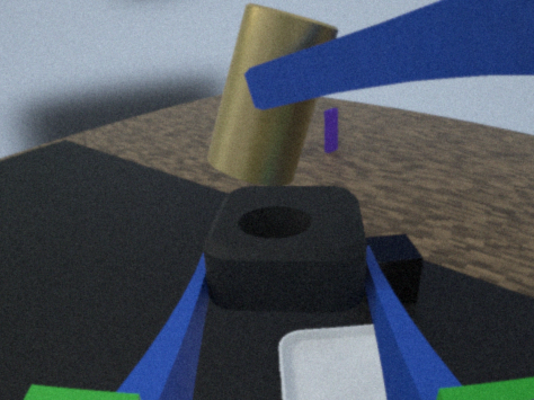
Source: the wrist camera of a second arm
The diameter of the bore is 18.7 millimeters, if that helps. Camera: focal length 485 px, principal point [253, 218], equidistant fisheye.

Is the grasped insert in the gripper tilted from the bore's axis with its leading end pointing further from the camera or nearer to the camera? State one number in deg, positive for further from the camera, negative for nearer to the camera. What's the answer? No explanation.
0

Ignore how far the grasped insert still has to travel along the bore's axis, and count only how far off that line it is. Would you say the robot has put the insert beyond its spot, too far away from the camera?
No

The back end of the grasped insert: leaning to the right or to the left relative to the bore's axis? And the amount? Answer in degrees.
right, 18°

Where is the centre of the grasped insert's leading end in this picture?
[250, 167]

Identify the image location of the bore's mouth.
[275, 221]

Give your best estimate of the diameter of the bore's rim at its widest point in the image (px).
75 px

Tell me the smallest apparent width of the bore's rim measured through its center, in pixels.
32 px

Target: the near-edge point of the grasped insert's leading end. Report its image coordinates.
[250, 182]

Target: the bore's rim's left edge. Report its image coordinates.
[237, 223]

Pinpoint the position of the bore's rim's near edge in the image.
[276, 238]

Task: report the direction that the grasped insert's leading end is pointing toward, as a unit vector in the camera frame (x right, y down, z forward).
[-0.25, 0.88, 0.40]

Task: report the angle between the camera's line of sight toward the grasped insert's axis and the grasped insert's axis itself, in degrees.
72°

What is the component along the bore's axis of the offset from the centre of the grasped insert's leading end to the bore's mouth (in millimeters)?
22.1 mm

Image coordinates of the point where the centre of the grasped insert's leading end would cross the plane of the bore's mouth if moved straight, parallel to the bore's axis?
[256, 269]
